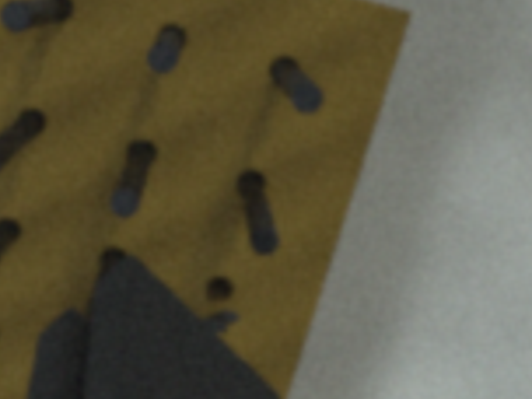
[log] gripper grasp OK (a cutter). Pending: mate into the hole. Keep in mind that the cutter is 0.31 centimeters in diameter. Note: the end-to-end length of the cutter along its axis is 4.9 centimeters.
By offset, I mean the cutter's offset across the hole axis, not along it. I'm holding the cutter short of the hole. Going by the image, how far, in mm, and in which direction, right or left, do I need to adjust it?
1 mm, left
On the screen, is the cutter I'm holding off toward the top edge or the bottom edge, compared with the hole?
bottom
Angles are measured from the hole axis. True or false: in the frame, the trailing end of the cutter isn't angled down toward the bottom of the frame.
True
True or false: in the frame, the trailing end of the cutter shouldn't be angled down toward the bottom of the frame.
False
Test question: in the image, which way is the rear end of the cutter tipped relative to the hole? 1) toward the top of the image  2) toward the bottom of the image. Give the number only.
1
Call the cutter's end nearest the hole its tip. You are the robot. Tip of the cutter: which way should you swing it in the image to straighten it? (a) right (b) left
b
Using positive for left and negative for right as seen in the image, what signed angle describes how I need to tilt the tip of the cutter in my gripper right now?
15°
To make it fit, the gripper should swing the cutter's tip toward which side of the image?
Left
